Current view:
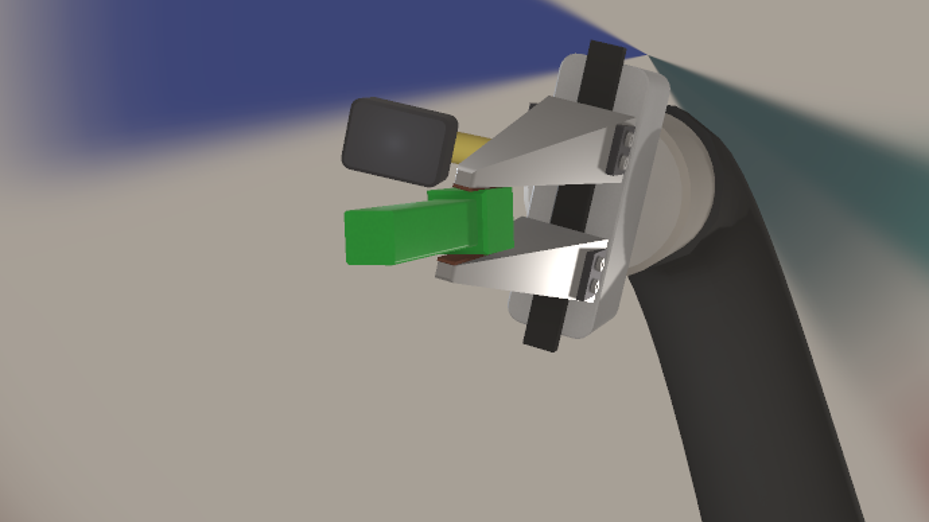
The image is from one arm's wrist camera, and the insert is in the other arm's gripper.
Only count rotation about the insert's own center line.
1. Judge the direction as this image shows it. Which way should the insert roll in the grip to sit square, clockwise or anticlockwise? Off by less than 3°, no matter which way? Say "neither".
clockwise

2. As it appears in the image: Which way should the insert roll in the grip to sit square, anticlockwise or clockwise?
clockwise
